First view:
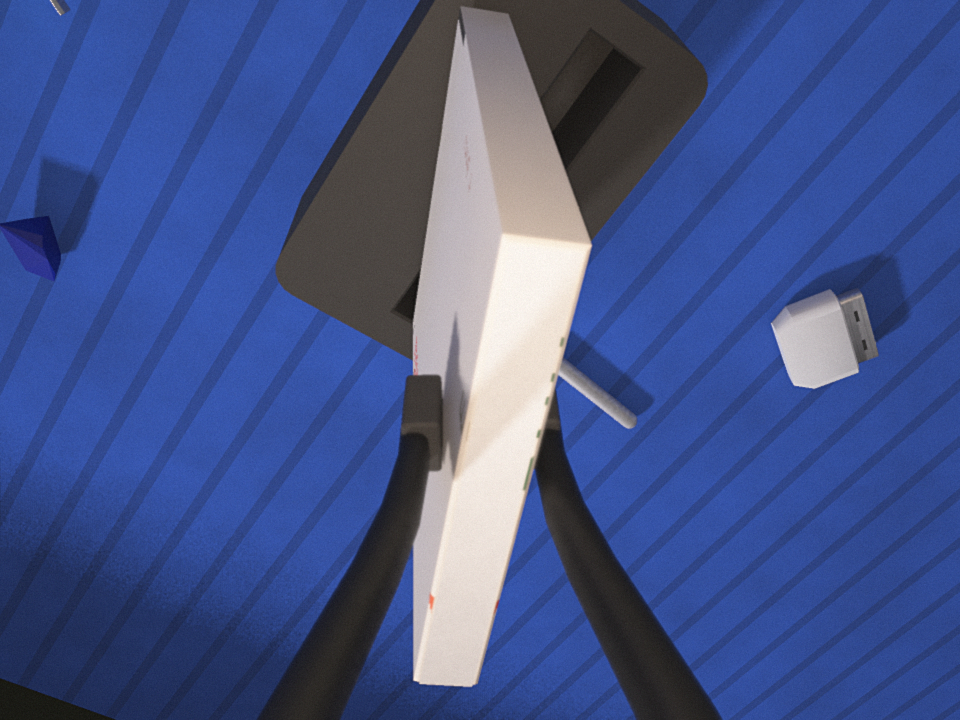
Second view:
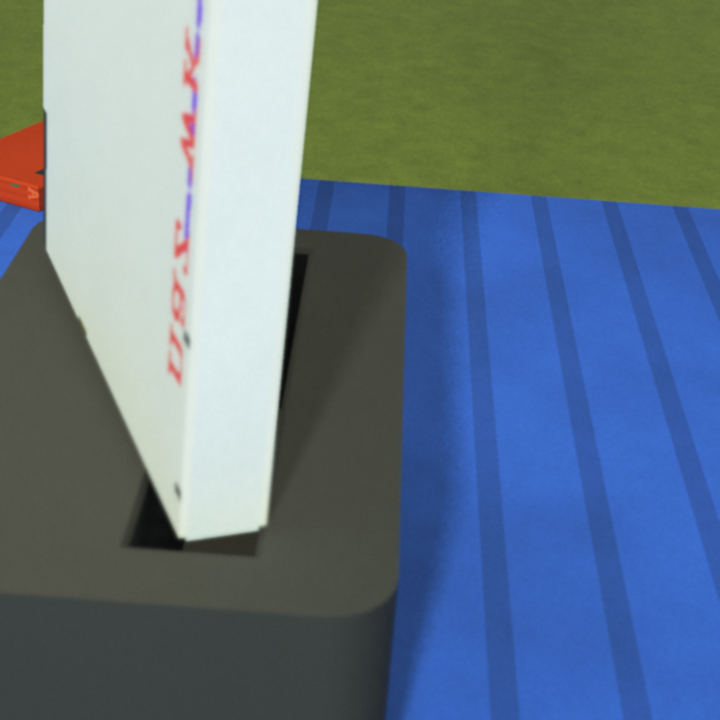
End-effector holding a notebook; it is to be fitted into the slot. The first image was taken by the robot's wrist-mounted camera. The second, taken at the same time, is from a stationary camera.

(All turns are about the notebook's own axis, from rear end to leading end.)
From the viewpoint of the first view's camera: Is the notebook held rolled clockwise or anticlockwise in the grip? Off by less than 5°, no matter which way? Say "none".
Clockwise

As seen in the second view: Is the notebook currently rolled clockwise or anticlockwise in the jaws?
Clockwise

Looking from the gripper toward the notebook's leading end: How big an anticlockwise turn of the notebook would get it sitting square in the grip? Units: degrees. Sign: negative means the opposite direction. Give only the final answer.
11.1
